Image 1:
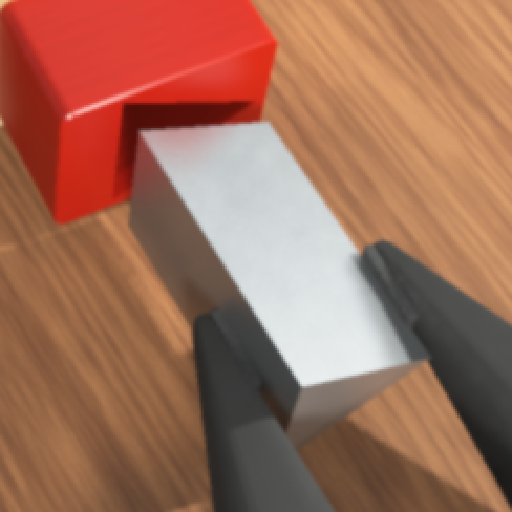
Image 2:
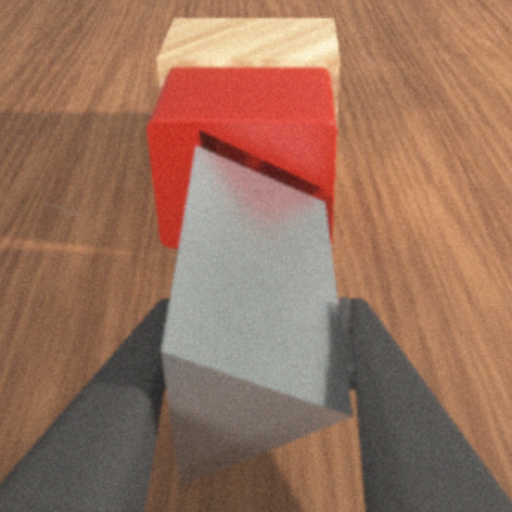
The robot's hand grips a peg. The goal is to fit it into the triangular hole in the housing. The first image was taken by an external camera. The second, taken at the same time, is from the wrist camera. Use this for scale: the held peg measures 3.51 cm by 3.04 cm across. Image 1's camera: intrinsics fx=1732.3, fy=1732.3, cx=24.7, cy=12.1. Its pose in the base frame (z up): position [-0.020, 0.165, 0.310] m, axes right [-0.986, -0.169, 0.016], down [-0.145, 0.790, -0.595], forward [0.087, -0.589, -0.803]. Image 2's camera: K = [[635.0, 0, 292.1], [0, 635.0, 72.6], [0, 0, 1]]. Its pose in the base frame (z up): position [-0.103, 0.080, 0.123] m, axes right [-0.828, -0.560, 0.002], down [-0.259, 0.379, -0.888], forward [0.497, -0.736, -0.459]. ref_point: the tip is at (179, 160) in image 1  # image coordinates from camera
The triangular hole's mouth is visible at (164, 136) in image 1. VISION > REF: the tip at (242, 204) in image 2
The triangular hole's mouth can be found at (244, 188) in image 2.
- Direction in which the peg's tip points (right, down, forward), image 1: [-0.45, -0.72, 0.53]
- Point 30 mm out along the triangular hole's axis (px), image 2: (234, 276)
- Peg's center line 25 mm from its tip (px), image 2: (239, 281)
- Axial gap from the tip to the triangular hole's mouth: 6.2 mm
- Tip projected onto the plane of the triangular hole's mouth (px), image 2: (244, 188)
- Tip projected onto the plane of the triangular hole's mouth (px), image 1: (164, 135)
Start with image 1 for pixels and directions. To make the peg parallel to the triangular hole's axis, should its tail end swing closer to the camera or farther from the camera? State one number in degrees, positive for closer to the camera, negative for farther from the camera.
1
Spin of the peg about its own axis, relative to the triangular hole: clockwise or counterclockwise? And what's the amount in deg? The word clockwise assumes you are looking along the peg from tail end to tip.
0°
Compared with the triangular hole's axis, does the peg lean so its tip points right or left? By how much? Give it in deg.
2° left
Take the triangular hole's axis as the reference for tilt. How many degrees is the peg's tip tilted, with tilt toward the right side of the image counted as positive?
-2°
